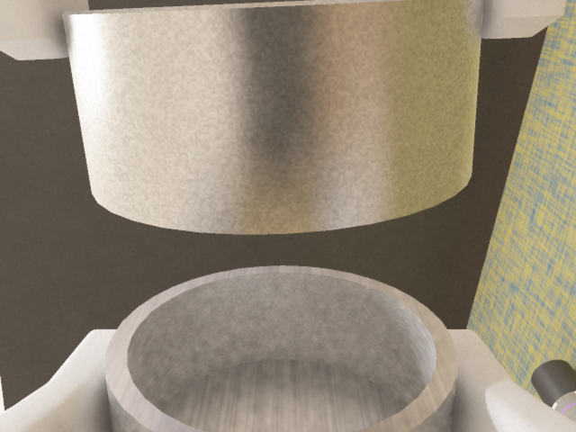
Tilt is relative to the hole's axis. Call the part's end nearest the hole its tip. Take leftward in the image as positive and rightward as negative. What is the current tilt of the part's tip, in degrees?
-2°
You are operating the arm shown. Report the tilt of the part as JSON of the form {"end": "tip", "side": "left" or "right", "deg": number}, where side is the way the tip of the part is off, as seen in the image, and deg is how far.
{"end": "tip", "side": "right", "deg": 2}
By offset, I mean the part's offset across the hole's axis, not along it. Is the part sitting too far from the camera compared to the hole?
No
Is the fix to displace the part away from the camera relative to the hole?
Yes
